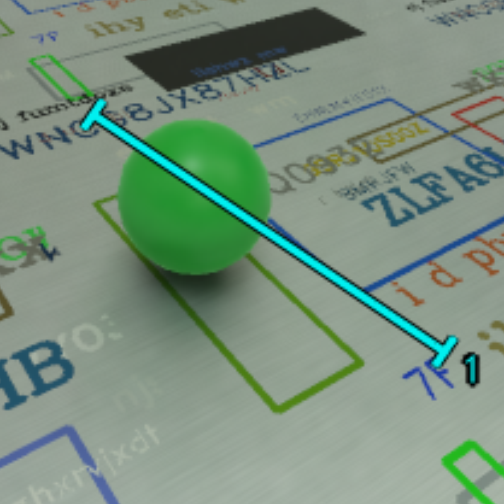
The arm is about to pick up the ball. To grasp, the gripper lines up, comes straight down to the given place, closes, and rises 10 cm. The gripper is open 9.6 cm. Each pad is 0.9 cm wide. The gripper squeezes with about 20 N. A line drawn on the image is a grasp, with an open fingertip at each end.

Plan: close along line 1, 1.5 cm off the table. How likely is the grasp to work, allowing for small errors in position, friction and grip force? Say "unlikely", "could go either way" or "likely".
likely
